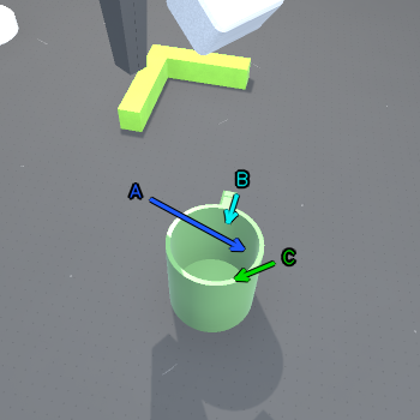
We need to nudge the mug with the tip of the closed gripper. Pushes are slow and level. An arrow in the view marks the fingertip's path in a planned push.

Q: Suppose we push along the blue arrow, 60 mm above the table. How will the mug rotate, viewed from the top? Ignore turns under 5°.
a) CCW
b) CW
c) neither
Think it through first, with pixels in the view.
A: The push goes from (151, 199) to (242, 248).
In the view, it goes mostly right.
The center of mass is at (214, 267). Projected to the push's height, it's at (215, 249).
The push's line passes above the center of mass.
Pushing right, above the center of mass, turns it clockwise.
Answer: b
